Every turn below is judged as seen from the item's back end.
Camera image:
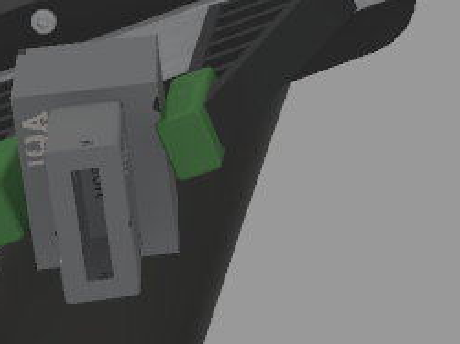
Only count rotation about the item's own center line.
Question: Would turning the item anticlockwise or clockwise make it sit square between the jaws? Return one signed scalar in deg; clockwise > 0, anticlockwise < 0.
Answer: +16.4
